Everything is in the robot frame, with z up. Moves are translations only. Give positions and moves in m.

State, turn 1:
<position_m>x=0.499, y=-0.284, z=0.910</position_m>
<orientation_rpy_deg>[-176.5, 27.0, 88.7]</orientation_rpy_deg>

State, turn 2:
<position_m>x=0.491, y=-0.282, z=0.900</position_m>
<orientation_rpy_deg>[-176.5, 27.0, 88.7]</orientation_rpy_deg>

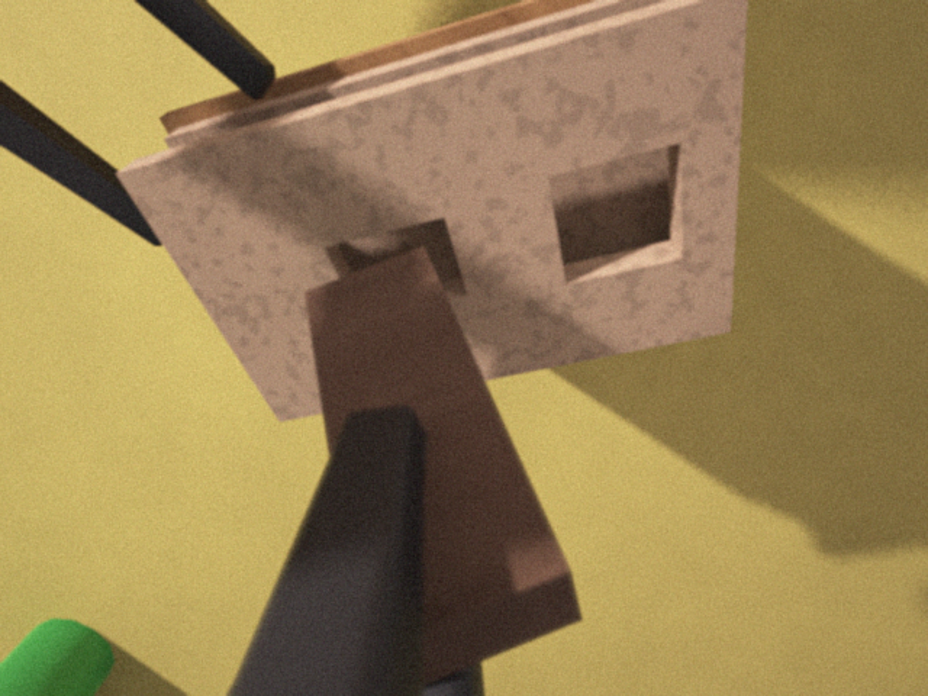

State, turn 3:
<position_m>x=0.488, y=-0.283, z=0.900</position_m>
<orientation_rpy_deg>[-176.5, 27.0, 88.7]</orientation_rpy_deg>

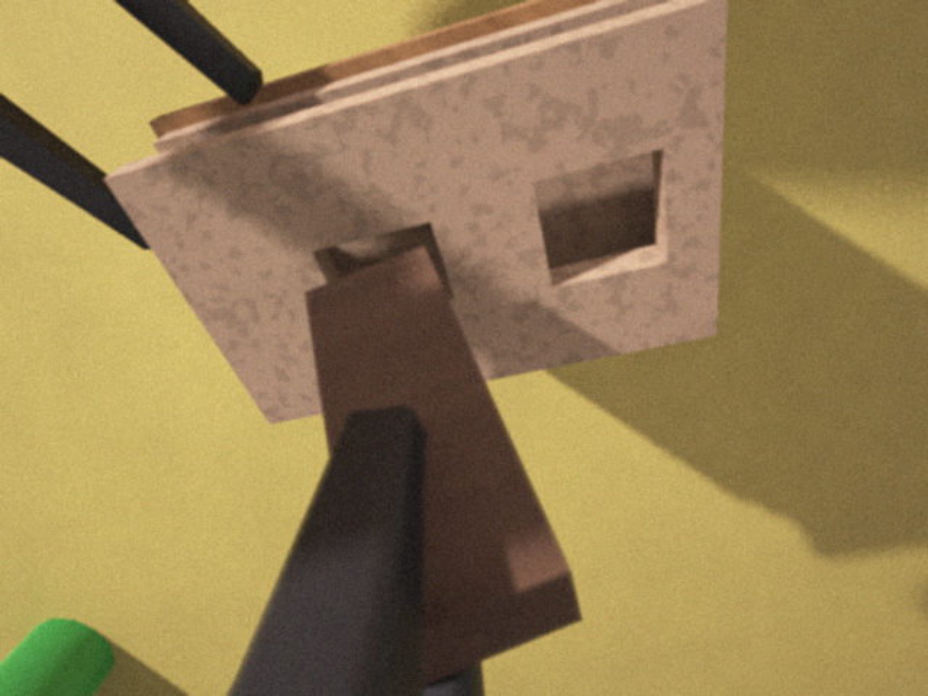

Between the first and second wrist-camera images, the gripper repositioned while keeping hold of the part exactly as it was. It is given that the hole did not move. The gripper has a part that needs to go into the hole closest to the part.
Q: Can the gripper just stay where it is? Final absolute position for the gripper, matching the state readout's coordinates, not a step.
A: x=0.488, y=-0.283, z=0.900
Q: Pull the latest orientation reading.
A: [-176.5, 27.0, 88.7]
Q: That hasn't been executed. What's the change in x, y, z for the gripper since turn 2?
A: x=-0.003, y=-0.001, z=0.000
